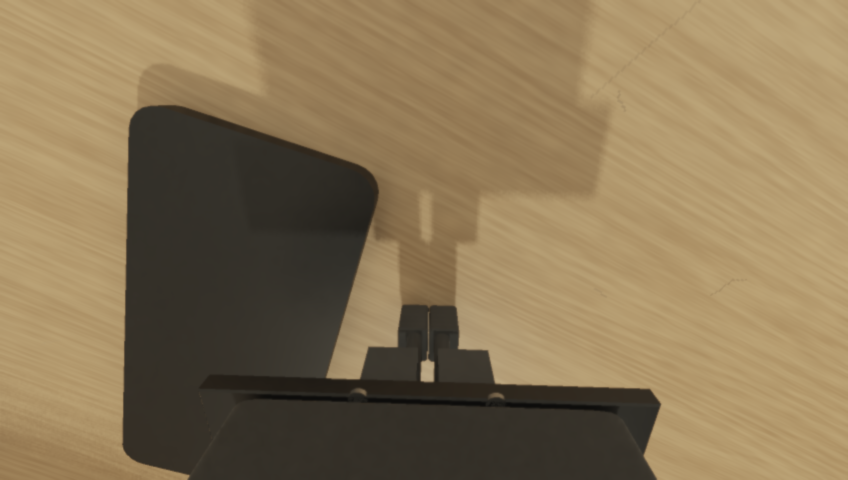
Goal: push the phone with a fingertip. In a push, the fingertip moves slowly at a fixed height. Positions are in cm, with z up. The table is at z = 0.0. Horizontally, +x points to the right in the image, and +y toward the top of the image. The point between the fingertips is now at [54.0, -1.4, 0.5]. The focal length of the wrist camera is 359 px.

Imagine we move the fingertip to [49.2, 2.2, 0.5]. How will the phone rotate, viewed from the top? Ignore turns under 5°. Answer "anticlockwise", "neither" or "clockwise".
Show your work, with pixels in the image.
The push goes from [428, 320] to [291, 231].
In the image, it goes mostly left.
The center of mass is at [234, 337].
The push's line passes above the center of mass.
Pushing left, above the center of mass, turns it counterclockwise.
Answer: anticlockwise

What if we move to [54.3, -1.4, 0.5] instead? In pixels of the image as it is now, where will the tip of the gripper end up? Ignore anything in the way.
[436, 320]
